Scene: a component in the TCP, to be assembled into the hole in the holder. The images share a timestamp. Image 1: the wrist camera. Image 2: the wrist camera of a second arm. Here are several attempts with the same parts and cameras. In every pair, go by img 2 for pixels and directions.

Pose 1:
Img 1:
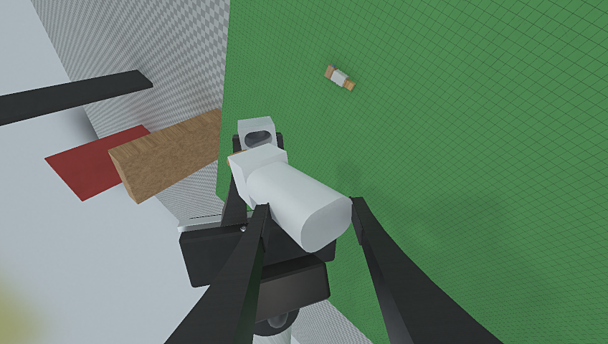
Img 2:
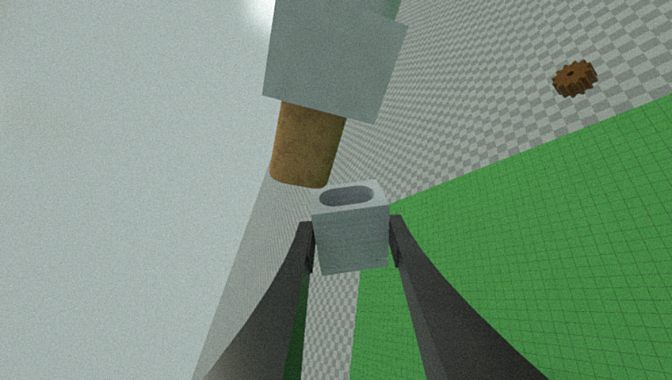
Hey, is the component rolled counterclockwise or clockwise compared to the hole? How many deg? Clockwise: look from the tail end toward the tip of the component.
2° counterclockwise
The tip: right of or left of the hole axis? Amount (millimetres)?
14.1 mm left
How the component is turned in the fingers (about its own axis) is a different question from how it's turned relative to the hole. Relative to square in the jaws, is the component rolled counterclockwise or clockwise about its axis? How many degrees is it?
3° counterclockwise
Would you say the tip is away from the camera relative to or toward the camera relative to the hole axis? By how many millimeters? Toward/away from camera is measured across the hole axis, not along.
6.4 mm toward
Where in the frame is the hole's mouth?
(346, 195)
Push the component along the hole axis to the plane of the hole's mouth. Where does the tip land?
(304, 211)
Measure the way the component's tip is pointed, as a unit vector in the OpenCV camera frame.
[-0.27, 0.86, 0.44]
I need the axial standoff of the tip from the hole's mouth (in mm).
11.8

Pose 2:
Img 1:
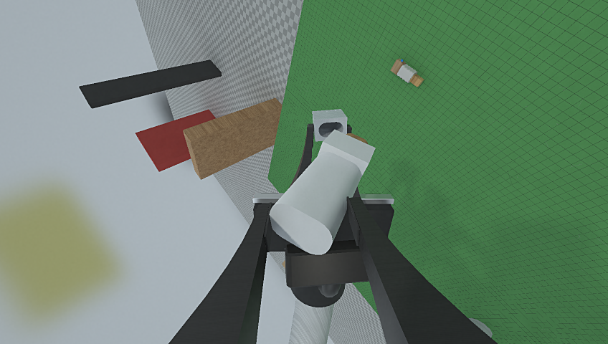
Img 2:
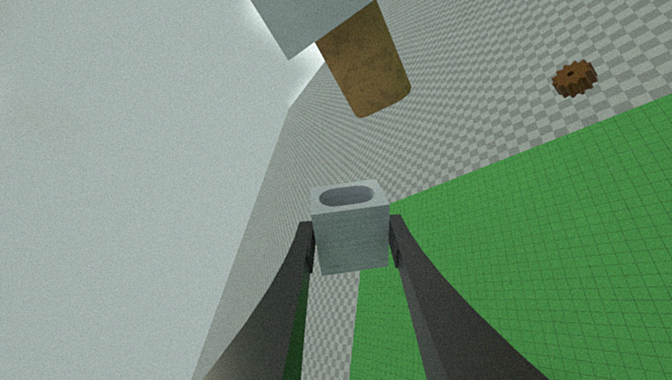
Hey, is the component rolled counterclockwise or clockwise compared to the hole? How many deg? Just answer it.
21° clockwise
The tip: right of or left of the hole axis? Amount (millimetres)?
12.0 mm right
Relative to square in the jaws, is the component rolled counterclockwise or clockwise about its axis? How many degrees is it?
21° clockwise
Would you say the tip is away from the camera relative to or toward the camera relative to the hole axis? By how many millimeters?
2.0 mm away
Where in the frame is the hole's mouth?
(346, 195)
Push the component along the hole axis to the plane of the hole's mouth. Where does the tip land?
(382, 190)
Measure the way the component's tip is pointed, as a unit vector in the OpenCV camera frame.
[0.51, 0.71, 0.48]
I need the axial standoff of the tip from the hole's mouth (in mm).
28.7

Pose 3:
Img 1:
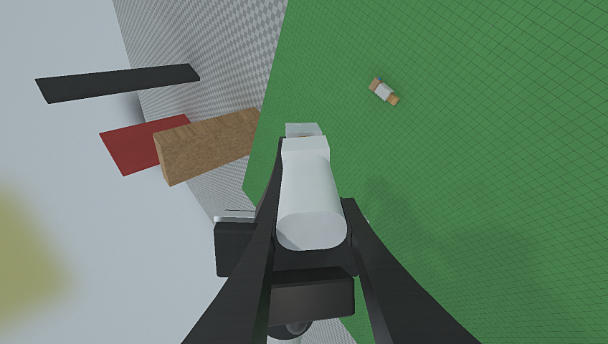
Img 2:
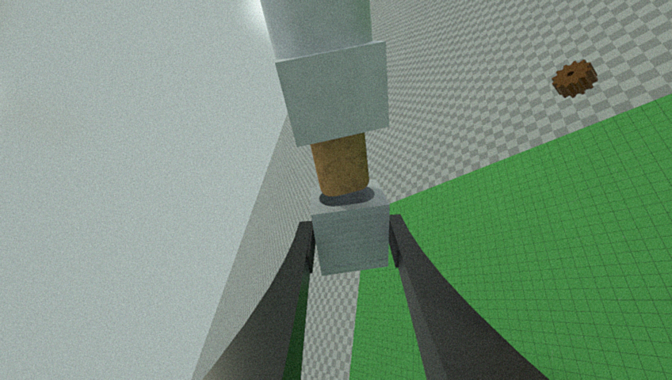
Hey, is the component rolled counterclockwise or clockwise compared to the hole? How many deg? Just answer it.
5° counterclockwise
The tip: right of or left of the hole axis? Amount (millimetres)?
0.3 mm left
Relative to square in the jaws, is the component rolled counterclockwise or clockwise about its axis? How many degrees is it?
0°
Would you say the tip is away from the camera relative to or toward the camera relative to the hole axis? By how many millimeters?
2.3 mm away
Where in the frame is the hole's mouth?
(346, 195)
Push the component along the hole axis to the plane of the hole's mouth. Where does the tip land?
(345, 191)
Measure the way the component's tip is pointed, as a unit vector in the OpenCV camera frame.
[0.15, 0.82, 0.54]
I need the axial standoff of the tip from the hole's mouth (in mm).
2.3
